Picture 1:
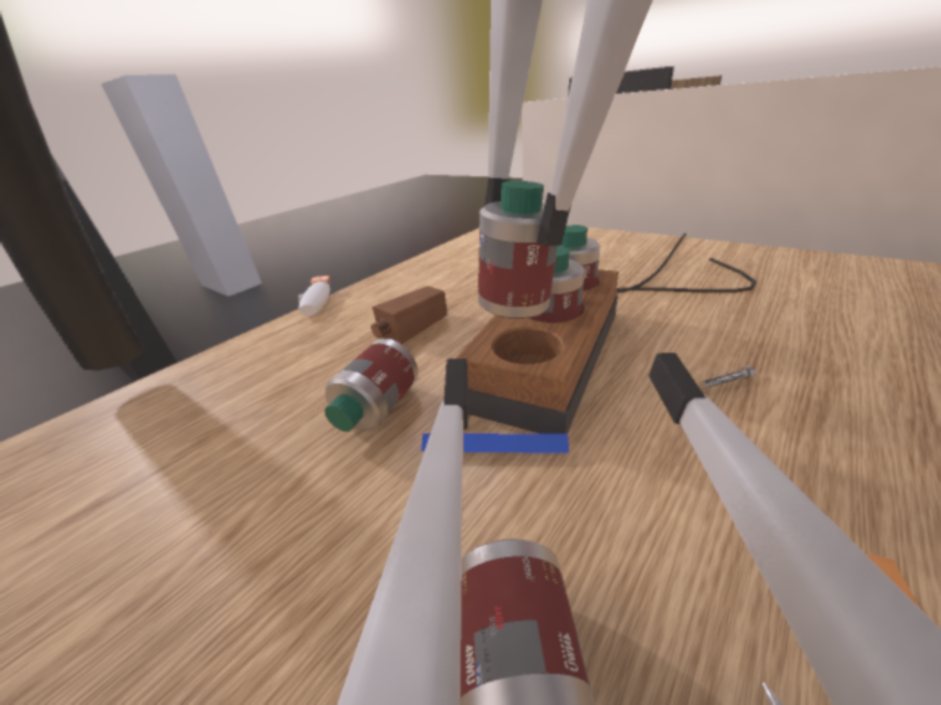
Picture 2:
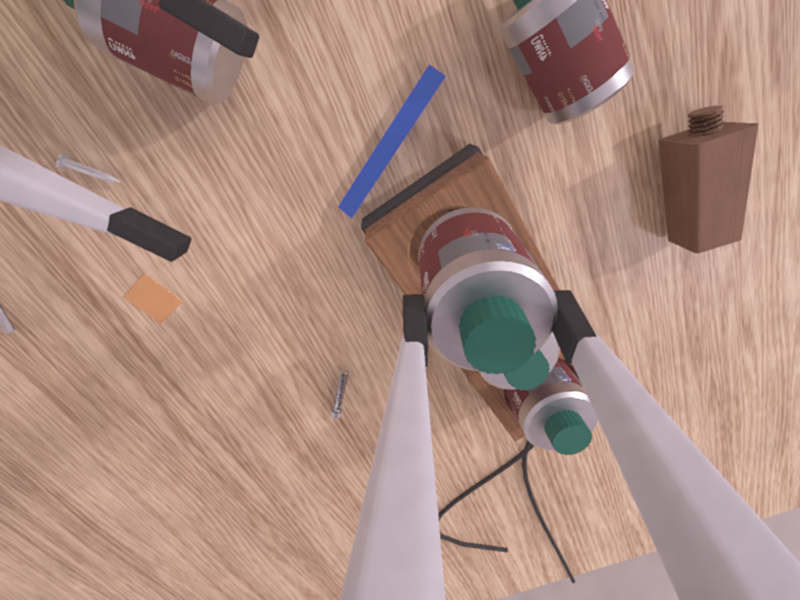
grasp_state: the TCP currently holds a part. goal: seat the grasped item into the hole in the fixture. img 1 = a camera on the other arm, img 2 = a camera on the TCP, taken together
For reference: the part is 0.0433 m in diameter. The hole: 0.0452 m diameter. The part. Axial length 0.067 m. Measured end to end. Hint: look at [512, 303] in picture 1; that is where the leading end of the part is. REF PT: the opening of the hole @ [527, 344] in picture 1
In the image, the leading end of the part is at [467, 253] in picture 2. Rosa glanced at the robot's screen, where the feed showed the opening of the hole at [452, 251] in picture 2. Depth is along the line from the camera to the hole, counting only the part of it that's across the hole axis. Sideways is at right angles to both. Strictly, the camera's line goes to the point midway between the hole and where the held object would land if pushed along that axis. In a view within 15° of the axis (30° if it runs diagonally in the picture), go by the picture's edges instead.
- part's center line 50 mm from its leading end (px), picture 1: [520, 218]
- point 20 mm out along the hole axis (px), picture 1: [526, 317]
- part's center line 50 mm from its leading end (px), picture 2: [488, 315]
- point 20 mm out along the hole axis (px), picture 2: [460, 265]
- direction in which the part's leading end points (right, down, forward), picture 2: [0.00, -0.52, 0.86]
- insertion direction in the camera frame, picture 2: [-0.06, -0.44, 0.90]
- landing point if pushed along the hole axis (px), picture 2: [453, 232]
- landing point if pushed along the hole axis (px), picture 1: [514, 349]
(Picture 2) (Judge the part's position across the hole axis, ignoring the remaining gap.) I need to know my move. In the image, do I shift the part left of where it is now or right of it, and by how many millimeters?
Left of it, 5.4 mm
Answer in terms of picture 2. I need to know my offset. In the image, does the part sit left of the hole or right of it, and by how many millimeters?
Right of it, 5.4 mm
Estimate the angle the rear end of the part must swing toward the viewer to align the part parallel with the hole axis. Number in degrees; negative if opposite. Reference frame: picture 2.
2
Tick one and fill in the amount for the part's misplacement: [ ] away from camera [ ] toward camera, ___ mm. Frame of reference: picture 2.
Toward camera, 8.8 mm
